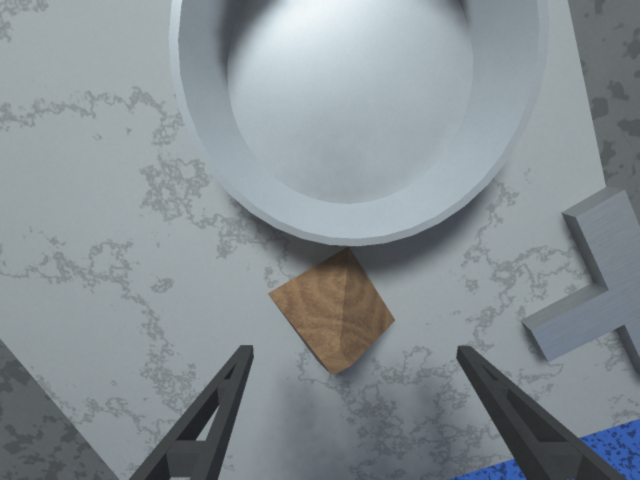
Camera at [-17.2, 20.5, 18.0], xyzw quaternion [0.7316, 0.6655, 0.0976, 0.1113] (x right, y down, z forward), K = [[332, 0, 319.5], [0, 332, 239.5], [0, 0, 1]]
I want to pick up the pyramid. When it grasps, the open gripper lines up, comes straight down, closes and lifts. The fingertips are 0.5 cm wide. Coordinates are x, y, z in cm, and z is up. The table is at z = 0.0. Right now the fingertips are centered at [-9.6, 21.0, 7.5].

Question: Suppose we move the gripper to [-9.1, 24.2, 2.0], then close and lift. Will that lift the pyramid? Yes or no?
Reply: No
